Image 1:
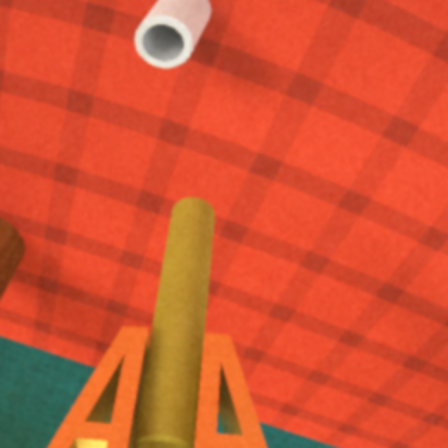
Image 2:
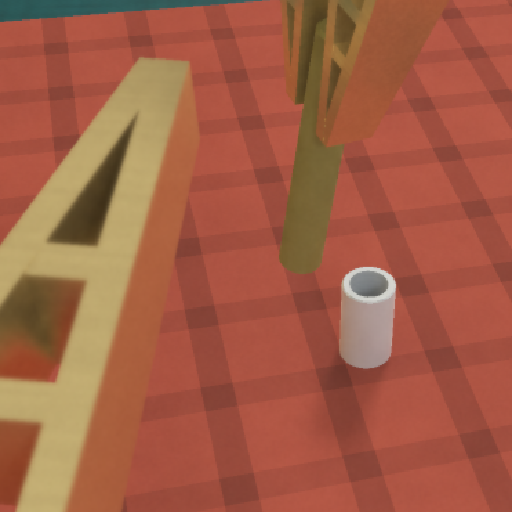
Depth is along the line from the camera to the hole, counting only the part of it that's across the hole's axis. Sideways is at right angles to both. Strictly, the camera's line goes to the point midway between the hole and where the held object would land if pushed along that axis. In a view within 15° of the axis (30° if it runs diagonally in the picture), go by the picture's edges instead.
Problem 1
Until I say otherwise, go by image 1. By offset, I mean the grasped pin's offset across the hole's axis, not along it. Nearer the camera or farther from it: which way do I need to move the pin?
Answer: Nearer the camera.
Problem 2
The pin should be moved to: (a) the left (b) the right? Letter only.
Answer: a
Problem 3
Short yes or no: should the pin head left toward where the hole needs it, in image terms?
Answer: Yes
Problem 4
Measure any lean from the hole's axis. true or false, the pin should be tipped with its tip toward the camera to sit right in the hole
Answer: true
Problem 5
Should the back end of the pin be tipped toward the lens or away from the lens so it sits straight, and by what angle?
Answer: Away from the lens, 6°
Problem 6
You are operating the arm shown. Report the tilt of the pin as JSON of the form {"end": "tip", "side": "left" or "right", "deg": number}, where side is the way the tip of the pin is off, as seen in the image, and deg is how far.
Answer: {"end": "tip", "side": "left", "deg": 5}
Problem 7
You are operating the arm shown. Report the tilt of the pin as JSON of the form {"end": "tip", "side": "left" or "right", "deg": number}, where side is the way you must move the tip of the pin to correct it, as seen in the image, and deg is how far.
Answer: {"end": "tip", "side": "right", "deg": 5}
